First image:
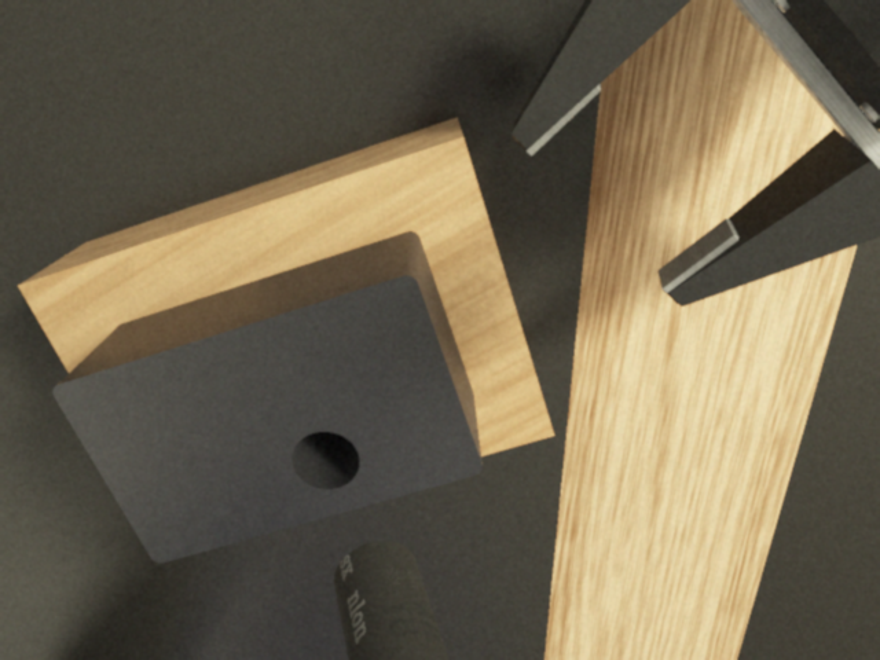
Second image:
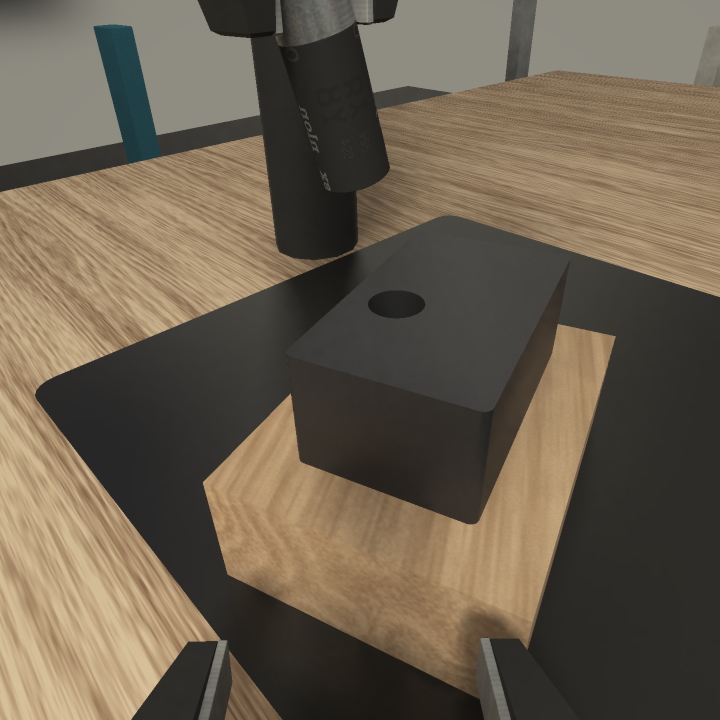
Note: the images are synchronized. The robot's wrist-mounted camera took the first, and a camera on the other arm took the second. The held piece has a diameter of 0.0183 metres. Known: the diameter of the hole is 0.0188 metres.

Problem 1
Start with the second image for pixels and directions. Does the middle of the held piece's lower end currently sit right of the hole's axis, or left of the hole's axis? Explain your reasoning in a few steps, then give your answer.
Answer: Tip at [356, 176], hole at [396, 303]
Gap along the axis ≈ 45.7 mm
Pushed straight in, it lands at [361, 324]
Its miss has a component of 35.1 px left
Scale that way ≈ 3.13 px/mm
Offset = 35.1 / 3.13 = 11.2 mm
=> Left
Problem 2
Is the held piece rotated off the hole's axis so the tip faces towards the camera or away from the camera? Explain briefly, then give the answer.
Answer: If it were straight, the held piece would be seen about 73° from end-on
It's seen about 66° from end-on
Its tail end leans 73 - 66 = 7° towards the camera, so its tip points away from the camera
=> Away
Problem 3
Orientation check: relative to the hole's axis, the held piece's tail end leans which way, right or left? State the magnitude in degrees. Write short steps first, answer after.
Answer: Tip at [356, 176]
30 mm back along its center line: [323, 55]
If it were straight, that would be at [352, 47]
The difference has a component of 28.0 px left
At about 4.29 px/mm, that's 28.0 / 4.29 = 6.5 mm
Its tail end leans asin(6.5 / 30) = 13° that way, so its tip points right
=> Left, 13 degrees
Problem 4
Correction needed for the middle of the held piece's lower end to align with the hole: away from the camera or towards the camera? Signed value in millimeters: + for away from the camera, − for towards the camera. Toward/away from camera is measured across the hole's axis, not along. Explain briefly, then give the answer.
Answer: The second image: tip at [356, 176], hole at [396, 303]
The first image: tip at [375, 572], hole at [325, 461]
Let g be the gap along the axis, d the offset away from the second image's camera, and s the offset to the right in the second image
s ≈ -11.2 mm
In the second image it looks 33.6 mm out along the axis: 0.87 g + 0.49 d + 0.02 s = 33.6
In the first image it looks 16.1 mm across the axis (right is positive): -0.51 d - 0.86 s = 16.1
Solving: g = 46.0 mm, d = -12.7 mm
=> +12.7
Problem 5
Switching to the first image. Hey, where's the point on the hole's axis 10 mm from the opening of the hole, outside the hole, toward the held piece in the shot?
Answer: [320, 481]
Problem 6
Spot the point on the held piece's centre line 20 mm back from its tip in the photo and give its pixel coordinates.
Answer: [394, 645]
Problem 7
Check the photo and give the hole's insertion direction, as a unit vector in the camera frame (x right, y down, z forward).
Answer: [-0.01, -0.39, 0.92]
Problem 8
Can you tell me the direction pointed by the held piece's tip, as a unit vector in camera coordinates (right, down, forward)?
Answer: [-0.26, -0.42, 0.87]
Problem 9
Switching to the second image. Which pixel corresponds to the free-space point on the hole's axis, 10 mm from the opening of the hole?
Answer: [396, 276]
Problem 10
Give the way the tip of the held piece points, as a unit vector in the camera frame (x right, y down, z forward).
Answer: [0.25, 0.71, 0.66]
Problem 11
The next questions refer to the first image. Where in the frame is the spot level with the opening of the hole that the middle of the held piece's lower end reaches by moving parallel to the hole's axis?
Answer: [386, 458]
